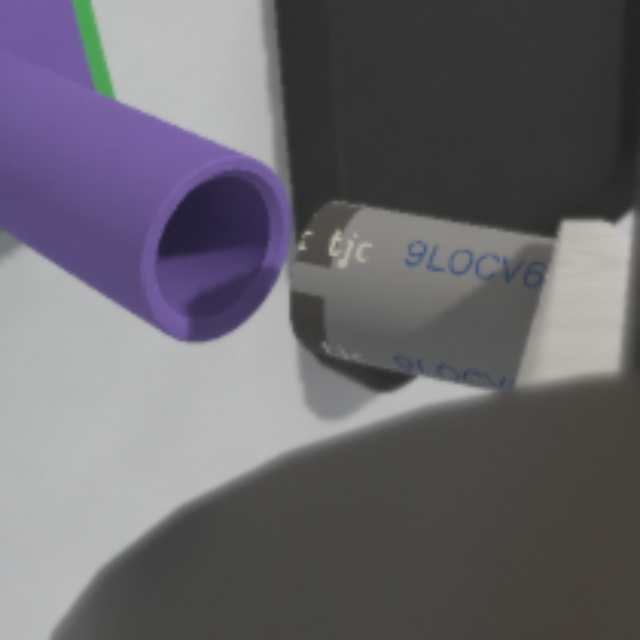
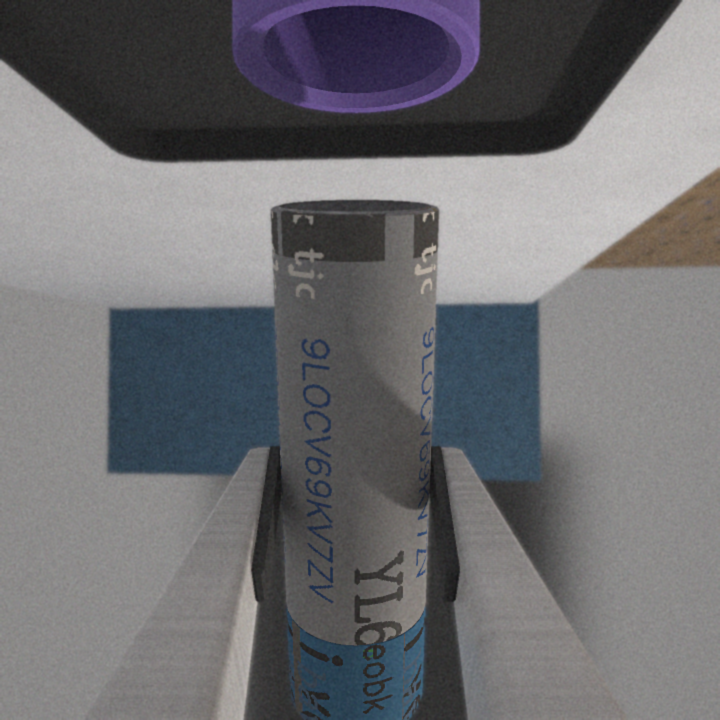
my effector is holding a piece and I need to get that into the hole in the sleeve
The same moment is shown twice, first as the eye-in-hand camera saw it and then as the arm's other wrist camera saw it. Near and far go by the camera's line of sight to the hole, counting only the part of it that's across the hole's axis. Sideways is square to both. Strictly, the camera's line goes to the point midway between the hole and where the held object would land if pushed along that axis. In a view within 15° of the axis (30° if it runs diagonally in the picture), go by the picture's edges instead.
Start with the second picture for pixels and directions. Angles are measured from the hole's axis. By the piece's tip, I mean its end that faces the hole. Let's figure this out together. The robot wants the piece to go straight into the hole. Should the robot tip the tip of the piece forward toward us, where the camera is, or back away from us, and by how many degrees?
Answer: Back away from us, 19 degrees.

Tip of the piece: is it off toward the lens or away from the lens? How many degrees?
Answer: Toward the lens, 19°

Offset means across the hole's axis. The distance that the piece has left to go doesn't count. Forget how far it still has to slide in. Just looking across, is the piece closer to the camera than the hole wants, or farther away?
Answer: farther away
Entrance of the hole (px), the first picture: (221, 251)
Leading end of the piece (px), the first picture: (321, 275)
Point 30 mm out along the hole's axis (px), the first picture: (402, 340)
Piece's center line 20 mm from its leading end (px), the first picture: (479, 307)
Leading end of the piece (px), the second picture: (354, 204)
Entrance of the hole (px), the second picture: (356, 65)
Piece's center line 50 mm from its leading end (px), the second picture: (356, 593)
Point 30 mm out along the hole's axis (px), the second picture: (356, 357)
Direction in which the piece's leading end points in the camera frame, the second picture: [0.00, -0.95, -0.30]
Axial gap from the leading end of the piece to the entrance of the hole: 13.3 mm
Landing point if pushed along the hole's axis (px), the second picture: (354, 84)
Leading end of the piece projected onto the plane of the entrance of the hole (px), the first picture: (247, 240)
